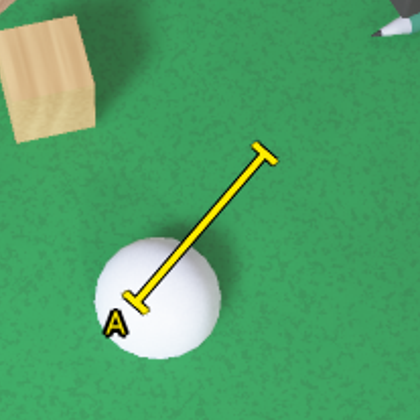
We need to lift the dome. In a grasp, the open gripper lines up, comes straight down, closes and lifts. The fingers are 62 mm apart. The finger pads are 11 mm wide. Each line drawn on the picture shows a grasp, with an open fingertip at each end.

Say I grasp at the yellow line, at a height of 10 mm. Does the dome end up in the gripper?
No
